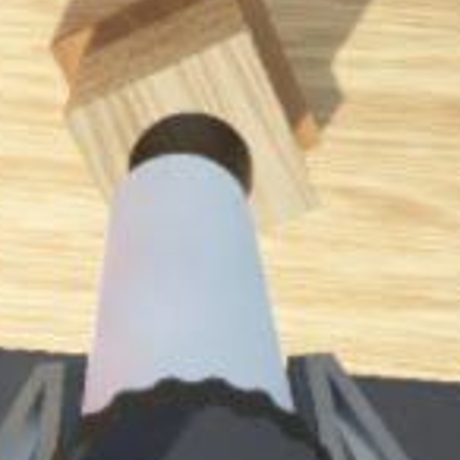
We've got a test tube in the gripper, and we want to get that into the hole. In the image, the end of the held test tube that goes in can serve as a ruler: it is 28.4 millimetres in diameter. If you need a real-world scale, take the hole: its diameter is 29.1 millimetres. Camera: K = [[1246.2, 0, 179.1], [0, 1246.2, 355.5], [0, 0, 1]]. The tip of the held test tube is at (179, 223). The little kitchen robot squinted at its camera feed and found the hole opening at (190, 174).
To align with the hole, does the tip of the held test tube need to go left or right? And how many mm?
3.0 mm right
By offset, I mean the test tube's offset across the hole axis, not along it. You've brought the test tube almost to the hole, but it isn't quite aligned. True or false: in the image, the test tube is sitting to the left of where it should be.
True
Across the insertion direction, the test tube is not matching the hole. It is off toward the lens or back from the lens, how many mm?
Toward the lens, 2.8 mm.
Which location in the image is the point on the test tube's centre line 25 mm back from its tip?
(181, 268)
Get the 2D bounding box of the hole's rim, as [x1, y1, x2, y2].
[127, 111, 254, 235]
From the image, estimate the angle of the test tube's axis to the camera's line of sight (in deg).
18
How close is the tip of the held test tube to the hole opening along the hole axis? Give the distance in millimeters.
Can't tell exactly from this far: probably 40 to 70 mm. A closer look would help.
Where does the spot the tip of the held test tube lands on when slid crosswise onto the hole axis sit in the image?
(195, 236)
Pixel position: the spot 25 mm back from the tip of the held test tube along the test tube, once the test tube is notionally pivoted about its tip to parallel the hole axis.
(181, 268)
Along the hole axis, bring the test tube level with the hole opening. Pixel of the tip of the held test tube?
(176, 163)
